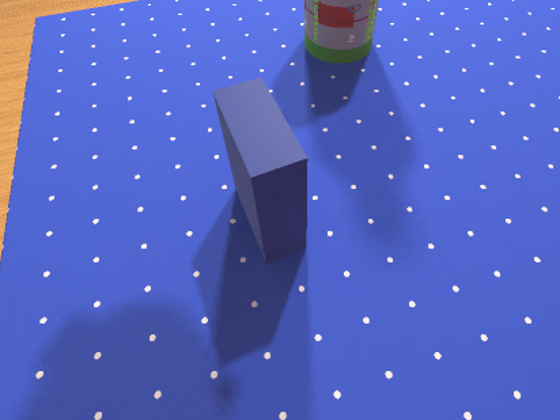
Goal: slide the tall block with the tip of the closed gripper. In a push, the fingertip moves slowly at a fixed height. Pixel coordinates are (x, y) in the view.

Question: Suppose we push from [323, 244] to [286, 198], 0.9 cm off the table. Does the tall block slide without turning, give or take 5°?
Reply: Yes
